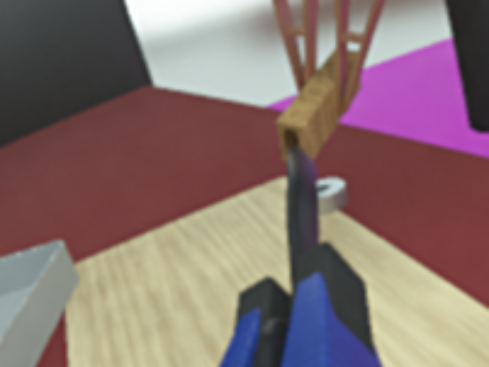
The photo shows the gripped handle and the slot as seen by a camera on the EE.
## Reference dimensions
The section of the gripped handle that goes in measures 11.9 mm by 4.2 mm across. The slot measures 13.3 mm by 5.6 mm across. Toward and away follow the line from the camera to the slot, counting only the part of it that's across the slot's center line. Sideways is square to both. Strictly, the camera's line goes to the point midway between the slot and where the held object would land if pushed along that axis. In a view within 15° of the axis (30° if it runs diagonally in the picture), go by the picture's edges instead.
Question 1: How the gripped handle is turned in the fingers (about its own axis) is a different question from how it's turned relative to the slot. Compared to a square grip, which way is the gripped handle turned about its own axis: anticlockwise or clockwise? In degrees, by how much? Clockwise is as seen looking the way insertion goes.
0 degrees
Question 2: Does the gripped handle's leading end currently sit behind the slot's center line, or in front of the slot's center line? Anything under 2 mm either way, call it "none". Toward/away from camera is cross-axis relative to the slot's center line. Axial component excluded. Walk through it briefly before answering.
Leading end at [302, 154], slot at [292, 145]
Gap along the axis ≈ 4.1 mm
Pushed straight in, it lands at [308, 146]
Its miss has a component of 8.0 px toward the viewer
Scale that way ≈ 2.1 px/mm
Offset = 8.0 / 2.1 = 3.8 mm
So: in front
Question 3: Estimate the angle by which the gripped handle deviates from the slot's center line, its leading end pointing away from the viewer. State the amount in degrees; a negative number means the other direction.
+26
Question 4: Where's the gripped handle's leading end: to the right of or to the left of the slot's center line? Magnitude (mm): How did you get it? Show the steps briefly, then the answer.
Leading end at [302, 154], slot at [292, 145]
Gap along the axis ≈ 4.1 mm
Pushed straight in, it lands at [308, 146]
Its miss has a component of 13.8 px to the right
Scale that way ≈ 3.12 px/mm
Offset = 13.8 / 3.12 = 4.4 mm
So: right, 4.4 mm
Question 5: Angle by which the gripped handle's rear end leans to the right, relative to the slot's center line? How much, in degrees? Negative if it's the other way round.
+14
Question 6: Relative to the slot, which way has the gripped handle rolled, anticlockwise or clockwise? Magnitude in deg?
anticlockwise, 34 degrees
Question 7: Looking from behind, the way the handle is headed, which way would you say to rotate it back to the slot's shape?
Clockwise.
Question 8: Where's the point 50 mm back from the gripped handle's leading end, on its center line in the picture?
[302, 246]
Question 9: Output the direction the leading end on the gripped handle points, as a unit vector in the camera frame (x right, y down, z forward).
[0.00, -0.55, 0.84]
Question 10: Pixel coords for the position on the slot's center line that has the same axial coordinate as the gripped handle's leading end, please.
[286, 153]
